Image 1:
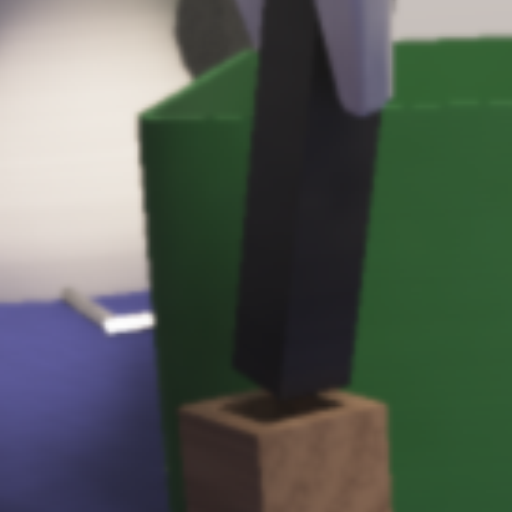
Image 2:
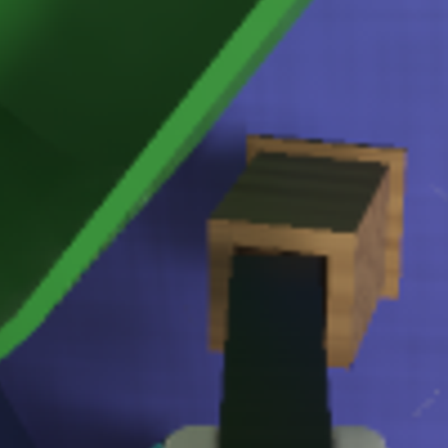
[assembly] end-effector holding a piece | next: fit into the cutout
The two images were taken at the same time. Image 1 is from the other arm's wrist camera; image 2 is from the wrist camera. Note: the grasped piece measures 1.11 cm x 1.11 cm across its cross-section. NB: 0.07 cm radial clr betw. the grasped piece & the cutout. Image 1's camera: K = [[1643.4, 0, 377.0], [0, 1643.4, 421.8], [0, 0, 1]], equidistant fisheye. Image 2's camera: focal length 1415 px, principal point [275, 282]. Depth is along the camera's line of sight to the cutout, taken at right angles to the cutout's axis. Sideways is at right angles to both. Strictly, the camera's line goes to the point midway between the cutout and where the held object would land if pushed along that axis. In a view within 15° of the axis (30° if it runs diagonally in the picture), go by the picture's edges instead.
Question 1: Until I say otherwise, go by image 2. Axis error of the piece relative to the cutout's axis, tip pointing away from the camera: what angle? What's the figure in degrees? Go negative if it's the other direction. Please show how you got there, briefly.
Tip at [275, 293]
30 mm back along its center line: [275, 406]
If it were straight, that would be at [210, 407]
The difference has a component of 28.3 px towards the camera
At about 7.63 px/mm, that's 28.3 / 7.63 = 3.7 mm
Its rear end leans asin(3.7 / 30) = 7° that way, so its tip points away from the camera
Final answer: +7
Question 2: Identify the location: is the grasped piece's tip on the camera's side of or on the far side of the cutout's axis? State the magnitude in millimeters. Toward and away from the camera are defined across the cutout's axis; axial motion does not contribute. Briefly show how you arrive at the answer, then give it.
Image 2: tip at [275, 293], cutout at [279, 294]
Image 1: tip at [290, 379], cutout at [280, 406]
Let g be the gap along the axis, d the offset away from image 2's camera, and s the offset to the right in image 2
s ≈ -0.6 mm
In image 2 it looks 0.1 mm out along the axis: 0.48 g + 0.88 d = 0.1
In image 1 it looks 3.3 mm out along the axis: 0.97 g - 0.03 d - 0.25 s = 3.3
Solving: g = 3.2 mm, d = -1.6 mm
Final answer: Camera's side, 1.6 mm
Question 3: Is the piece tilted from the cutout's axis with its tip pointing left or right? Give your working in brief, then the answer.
Tip at [275, 293]
30 mm back along its center line: [275, 406]
If it were straight, that would be at [210, 407]
The difference has a component of 56.2 px right
At about 9.12 px/mm, that's 56.2 / 9.12 = 6.2 mm
Its rear end leans asin(6.2 / 30) = 12° that way, so its tip points left
Final answer: Left
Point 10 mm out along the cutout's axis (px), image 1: [275, 330]
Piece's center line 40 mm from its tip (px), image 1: [320, 79]
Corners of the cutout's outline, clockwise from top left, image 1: [214, 407], [293, 388], [347, 404], [266, 424]
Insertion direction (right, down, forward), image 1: [0.05, 0.96, 0.26]
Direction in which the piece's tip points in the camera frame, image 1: [-0.11, 0.90, 0.43]
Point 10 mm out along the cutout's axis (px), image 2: [261, 328]
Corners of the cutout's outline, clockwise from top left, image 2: [233, 246], [327, 256], [325, 342], [234, 331]
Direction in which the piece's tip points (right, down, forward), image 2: [0.00, -0.41, 0.91]
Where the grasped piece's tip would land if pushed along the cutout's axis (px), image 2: [281, 282]
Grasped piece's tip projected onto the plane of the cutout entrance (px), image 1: [292, 403]
